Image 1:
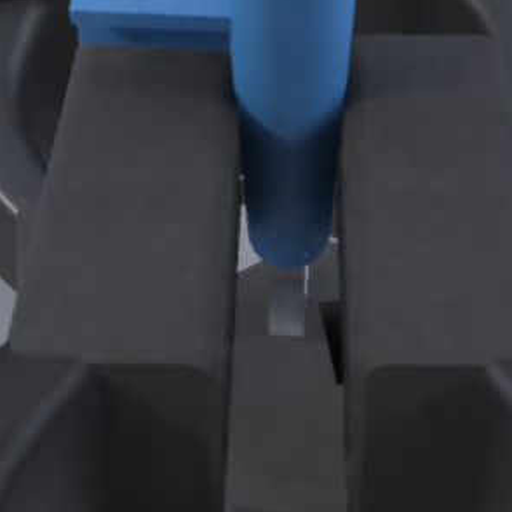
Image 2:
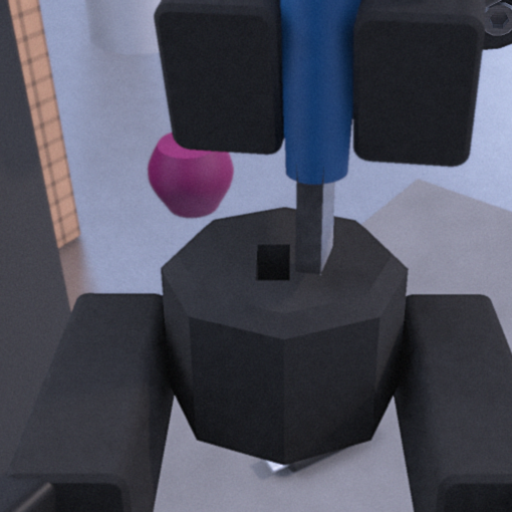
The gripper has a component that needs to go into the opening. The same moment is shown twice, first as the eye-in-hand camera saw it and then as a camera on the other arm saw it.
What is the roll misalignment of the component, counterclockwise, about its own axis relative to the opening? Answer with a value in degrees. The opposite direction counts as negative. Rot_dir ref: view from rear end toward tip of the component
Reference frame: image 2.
-12.8
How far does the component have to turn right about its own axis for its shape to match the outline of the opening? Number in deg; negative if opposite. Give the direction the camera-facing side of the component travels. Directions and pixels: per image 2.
+12.8
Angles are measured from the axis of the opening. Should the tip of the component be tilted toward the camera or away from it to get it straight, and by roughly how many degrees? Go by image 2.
Away from the camera, 4.5°
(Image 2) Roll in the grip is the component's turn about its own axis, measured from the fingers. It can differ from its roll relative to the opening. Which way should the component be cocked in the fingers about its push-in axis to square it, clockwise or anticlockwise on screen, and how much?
anticlockwise, 2.8°
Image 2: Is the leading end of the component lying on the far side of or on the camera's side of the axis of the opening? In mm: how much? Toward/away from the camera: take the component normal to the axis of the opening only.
camera's side, 3 mm
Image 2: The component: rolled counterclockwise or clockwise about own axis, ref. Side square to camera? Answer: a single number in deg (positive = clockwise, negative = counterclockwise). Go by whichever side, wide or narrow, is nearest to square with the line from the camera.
+10.5
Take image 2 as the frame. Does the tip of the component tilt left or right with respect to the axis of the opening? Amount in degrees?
left, 0.3°
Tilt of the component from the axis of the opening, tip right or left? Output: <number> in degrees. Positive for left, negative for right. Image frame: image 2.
+0.3
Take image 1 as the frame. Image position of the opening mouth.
(349, 339)
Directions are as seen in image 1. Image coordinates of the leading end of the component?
(288, 299)
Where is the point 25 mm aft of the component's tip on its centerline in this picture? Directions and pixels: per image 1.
(290, 57)
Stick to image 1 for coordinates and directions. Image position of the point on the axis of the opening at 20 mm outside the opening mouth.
(357, 139)
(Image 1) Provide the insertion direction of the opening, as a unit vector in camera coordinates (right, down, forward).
[-0.02, 0.74, 0.67]
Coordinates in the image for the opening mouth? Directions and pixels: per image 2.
(273, 261)
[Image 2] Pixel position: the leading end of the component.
(314, 260)
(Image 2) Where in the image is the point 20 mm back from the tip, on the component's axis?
(320, 35)
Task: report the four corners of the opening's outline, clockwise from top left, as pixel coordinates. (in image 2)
(257, 244), (289, 244), (290, 280), (255, 280)
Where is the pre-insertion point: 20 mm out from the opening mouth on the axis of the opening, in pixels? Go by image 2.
(272, 52)
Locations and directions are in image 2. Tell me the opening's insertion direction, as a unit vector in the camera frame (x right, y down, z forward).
[-0.01, 0.85, 0.52]
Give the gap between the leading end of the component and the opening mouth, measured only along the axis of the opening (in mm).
2 mm
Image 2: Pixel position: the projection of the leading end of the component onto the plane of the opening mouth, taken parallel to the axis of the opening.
(313, 276)
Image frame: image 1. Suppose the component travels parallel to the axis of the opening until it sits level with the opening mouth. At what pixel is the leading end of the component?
(289, 315)
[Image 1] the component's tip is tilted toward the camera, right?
no
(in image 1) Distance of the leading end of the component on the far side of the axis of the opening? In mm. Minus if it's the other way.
+2
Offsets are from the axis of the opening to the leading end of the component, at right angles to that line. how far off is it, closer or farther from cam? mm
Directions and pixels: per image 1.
farther, 2 mm
